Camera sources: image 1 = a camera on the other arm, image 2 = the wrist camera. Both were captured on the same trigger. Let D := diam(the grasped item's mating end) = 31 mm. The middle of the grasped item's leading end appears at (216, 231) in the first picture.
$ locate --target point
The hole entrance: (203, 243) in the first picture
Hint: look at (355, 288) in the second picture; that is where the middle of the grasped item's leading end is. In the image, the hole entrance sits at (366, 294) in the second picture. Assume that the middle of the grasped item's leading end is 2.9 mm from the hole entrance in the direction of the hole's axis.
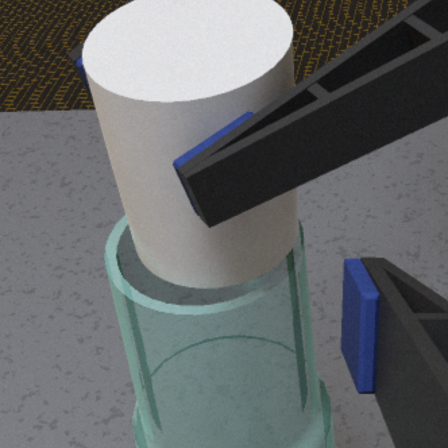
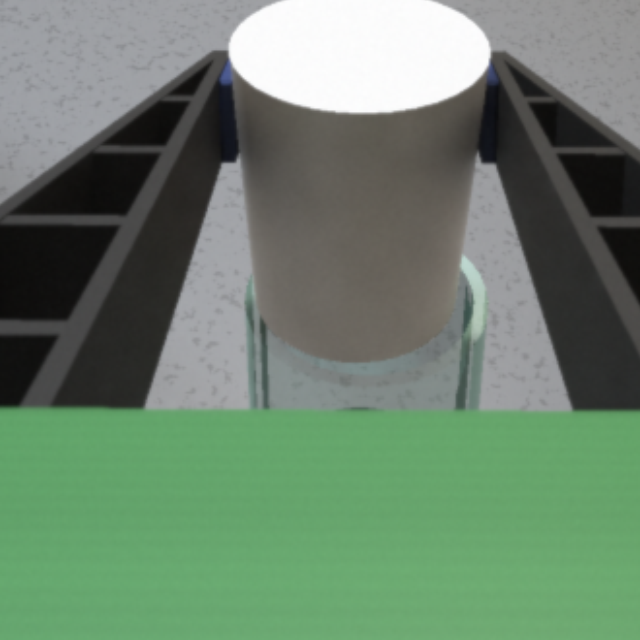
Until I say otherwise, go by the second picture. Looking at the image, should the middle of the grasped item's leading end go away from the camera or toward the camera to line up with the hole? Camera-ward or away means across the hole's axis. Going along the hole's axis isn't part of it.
away
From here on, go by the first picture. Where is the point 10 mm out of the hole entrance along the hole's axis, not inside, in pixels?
(196, 200)
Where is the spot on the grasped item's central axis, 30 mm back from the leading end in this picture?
(194, 90)
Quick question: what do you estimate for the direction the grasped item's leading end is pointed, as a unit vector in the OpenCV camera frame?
[0.14, 0.76, 0.63]
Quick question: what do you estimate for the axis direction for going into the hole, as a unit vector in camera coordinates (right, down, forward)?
[0.14, 0.76, 0.63]
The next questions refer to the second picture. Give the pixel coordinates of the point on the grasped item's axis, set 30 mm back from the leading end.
(358, 108)
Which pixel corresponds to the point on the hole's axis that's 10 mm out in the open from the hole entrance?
(367, 239)
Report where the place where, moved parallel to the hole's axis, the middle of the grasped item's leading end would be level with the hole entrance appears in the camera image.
(355, 304)
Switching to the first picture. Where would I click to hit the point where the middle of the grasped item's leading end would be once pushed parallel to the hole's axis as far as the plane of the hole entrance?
(218, 243)
